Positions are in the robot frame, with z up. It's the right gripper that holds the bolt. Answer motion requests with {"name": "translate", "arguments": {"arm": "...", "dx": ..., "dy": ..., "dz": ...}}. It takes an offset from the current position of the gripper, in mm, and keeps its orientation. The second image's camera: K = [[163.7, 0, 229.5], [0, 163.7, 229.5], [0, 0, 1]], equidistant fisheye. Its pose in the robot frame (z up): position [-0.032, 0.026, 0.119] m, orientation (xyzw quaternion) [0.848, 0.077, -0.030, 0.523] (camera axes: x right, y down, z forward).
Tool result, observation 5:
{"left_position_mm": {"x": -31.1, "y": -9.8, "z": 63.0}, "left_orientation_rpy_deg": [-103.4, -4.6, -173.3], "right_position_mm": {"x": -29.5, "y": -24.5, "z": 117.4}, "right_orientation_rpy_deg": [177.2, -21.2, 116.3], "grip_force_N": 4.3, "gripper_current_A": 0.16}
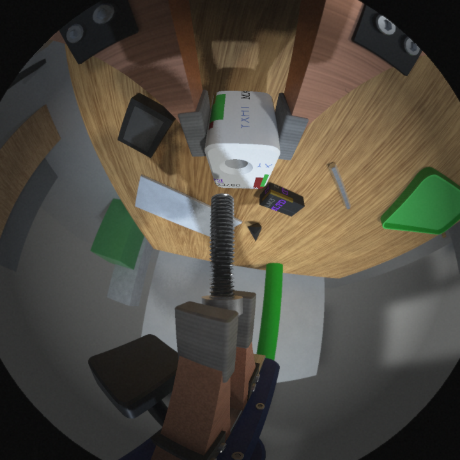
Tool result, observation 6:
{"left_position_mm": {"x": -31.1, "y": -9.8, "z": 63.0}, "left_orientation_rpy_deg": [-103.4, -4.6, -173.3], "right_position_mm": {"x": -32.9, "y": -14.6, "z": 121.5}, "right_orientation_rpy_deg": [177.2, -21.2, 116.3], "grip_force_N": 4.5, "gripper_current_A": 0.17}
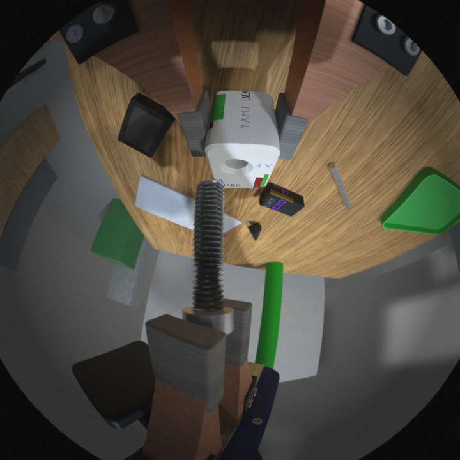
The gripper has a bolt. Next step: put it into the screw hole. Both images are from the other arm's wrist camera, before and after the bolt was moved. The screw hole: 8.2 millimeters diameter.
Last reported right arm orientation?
[177.2, -21.2, 116.3]

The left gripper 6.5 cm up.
{"name": "translate", "arguments": {"arm": "left", "dx": 0.0, "dy": 0.0, "dz": 65.0}}

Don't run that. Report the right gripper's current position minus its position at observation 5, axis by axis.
{"x": -3.4, "y": 9.9, "z": 4.1}
